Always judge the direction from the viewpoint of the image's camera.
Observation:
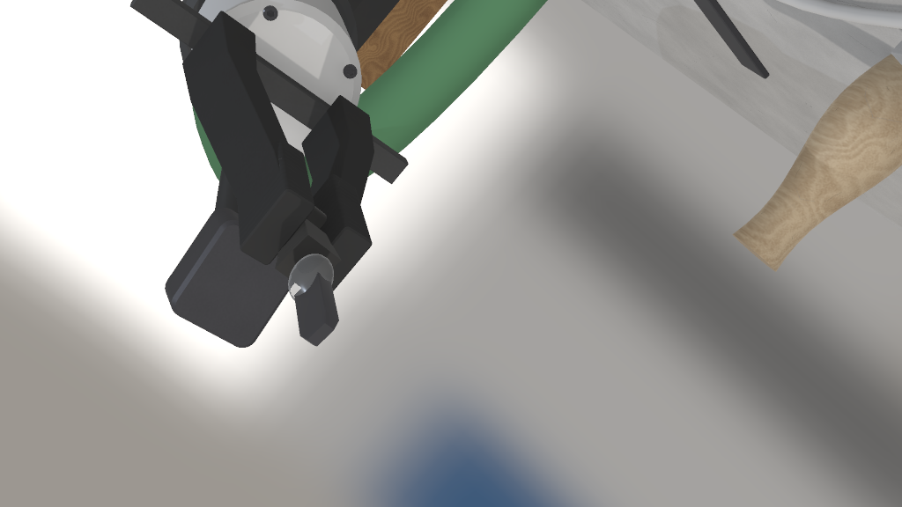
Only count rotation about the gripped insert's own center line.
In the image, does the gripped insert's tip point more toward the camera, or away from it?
toward
